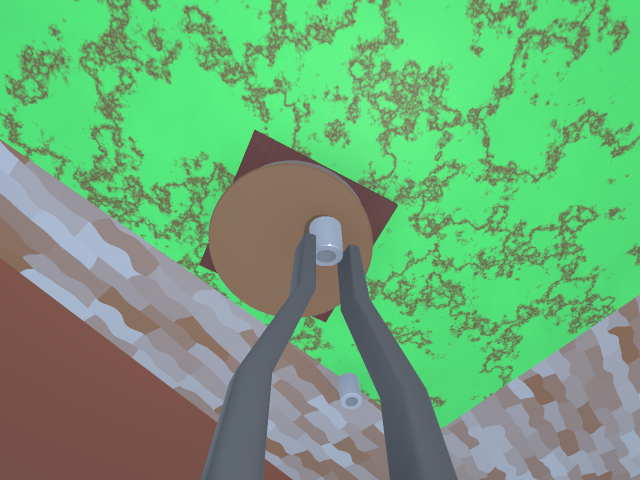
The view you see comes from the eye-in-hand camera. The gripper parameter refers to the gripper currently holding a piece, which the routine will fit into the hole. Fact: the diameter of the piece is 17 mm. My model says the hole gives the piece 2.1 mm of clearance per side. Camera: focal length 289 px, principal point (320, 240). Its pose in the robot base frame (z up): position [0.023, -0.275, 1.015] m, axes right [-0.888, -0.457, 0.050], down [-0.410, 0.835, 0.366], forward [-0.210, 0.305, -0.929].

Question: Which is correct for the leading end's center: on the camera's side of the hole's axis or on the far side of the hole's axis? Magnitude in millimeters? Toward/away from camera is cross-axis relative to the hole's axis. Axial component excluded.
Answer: 5 mm to the camera's side

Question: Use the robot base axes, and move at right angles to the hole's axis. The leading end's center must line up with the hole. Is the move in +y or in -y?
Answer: +y

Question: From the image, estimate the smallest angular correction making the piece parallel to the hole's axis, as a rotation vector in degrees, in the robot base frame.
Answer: [24, 15, -2]

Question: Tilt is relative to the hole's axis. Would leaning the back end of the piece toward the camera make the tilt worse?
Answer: No

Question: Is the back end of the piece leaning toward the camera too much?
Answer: No

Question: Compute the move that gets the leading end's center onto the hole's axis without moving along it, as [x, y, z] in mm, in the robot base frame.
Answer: [-0.5, 4.8, 0.0]

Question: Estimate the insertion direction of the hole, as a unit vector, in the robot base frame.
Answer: [-0.09, 0.00, -1.00]

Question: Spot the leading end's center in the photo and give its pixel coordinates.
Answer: (325, 227)

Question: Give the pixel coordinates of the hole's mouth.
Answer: (322, 232)

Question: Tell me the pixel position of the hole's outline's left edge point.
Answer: (303, 231)

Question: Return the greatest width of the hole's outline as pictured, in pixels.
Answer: 37

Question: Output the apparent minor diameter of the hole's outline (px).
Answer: 35

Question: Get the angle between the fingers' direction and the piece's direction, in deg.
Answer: 0

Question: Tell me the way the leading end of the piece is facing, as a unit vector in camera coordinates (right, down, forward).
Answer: [-0.01, -0.74, 0.67]

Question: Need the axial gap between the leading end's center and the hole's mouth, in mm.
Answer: 5

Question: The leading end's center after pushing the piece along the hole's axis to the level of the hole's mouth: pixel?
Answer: (325, 225)

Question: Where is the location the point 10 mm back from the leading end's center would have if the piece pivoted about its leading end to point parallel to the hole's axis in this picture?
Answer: (325, 233)
